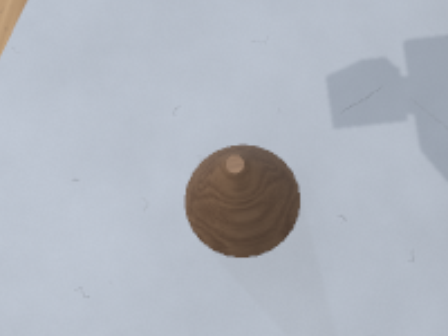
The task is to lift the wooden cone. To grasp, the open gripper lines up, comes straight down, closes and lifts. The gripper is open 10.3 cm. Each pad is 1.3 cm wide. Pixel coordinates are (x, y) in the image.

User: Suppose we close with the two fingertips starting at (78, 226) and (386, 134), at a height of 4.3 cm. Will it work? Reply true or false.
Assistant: true
